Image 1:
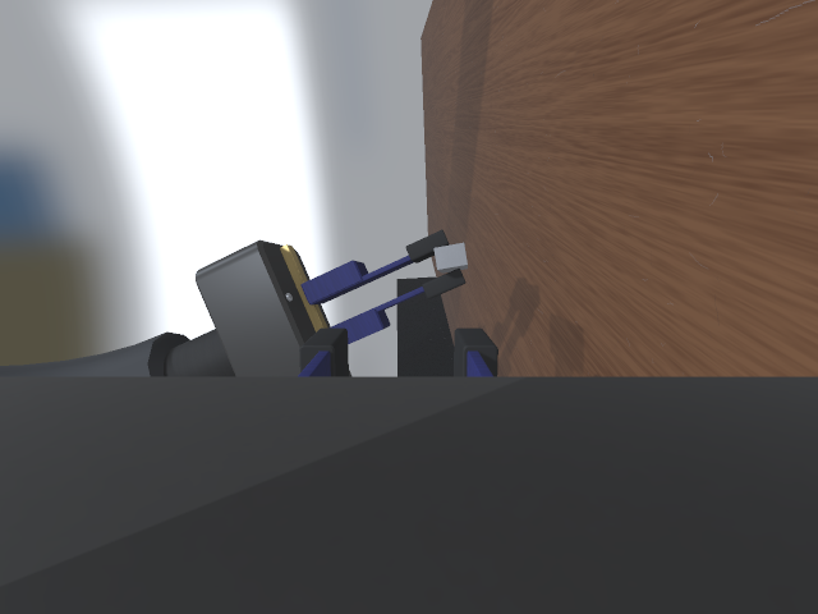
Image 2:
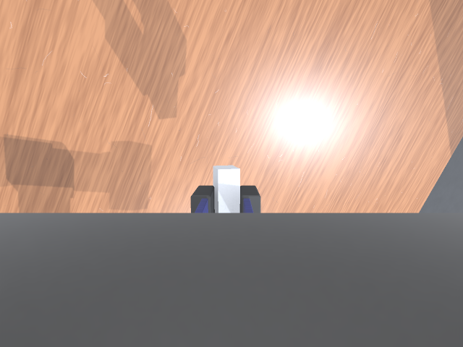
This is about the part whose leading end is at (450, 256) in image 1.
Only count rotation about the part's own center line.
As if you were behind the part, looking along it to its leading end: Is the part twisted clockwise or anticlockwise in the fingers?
Anticlockwise

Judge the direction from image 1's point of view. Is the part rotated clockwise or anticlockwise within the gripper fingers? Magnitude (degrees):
Clockwise, 14 deg
